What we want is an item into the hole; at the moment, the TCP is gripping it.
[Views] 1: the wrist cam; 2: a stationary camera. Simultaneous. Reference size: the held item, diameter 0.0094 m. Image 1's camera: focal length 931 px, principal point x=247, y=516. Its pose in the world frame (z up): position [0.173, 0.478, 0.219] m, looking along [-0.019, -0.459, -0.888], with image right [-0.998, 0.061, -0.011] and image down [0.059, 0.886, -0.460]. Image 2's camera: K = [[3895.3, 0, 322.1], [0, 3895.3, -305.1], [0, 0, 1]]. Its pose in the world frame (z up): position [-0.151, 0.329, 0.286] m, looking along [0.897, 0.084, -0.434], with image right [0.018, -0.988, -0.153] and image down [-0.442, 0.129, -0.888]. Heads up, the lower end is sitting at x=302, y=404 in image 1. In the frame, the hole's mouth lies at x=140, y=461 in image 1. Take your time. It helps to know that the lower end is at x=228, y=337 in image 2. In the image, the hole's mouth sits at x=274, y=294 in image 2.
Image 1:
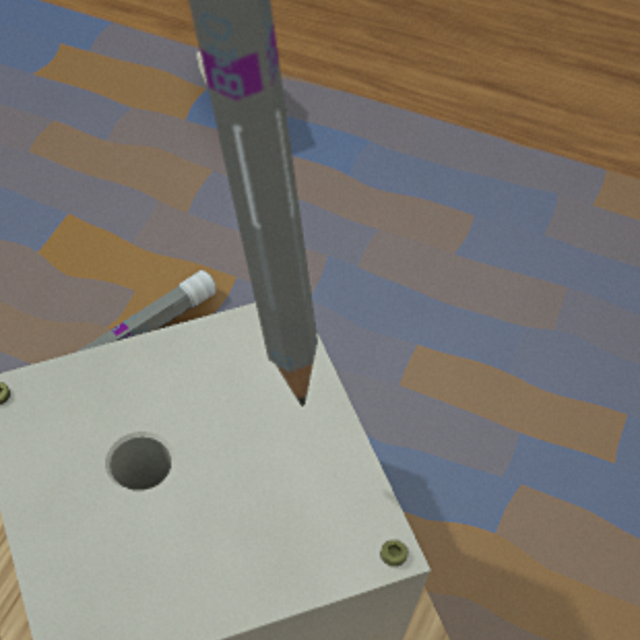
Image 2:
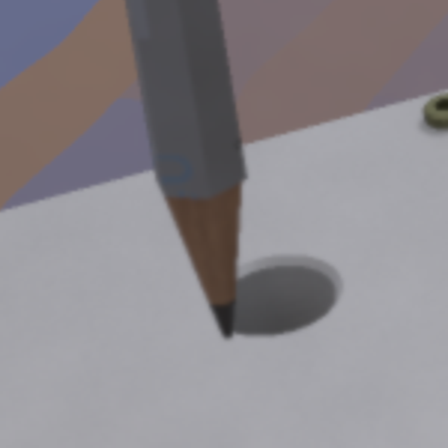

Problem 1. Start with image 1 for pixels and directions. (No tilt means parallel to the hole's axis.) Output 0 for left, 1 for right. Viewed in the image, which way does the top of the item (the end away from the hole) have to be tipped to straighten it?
1
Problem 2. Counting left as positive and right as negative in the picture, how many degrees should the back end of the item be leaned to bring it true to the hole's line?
-8°
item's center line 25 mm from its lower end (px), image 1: x=287, y=321
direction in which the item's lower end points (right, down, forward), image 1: [0.15, 0.45, 0.88]
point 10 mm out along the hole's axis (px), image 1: x=134, y=435
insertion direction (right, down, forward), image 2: [0.15, 0.89, 0.43]
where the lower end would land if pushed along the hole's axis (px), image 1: x=299, y=454
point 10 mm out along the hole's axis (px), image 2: x=259, y=216
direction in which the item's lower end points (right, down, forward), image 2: [0.14, 0.94, 0.30]
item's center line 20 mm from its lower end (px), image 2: x=196, y=148
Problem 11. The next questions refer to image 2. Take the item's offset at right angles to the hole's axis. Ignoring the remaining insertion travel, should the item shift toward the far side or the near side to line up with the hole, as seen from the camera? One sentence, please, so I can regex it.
It should shift toward the far side.
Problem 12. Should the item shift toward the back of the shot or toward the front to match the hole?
Toward the back
